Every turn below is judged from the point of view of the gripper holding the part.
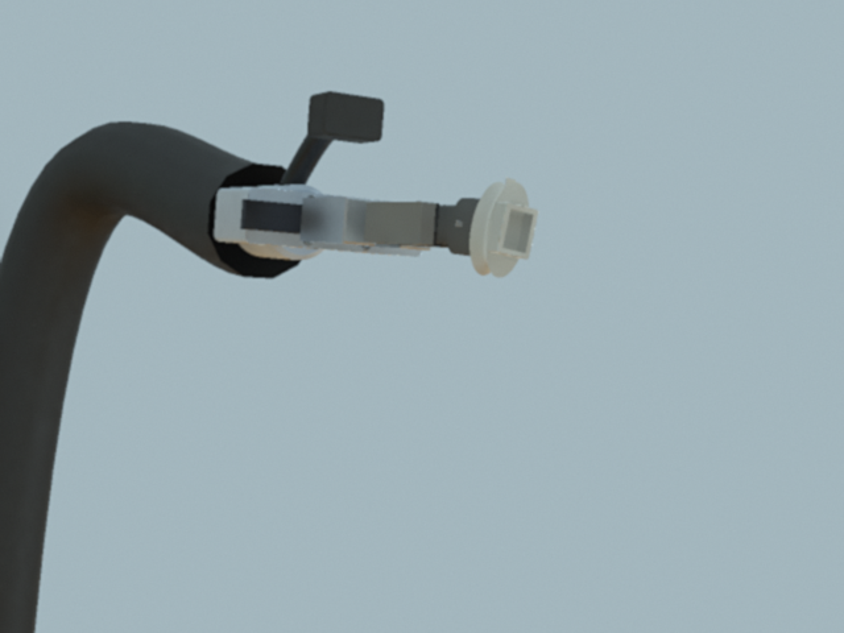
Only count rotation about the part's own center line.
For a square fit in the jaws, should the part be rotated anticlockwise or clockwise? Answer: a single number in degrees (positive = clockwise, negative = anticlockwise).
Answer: 7
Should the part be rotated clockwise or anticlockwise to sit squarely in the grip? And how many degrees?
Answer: 7° clockwise
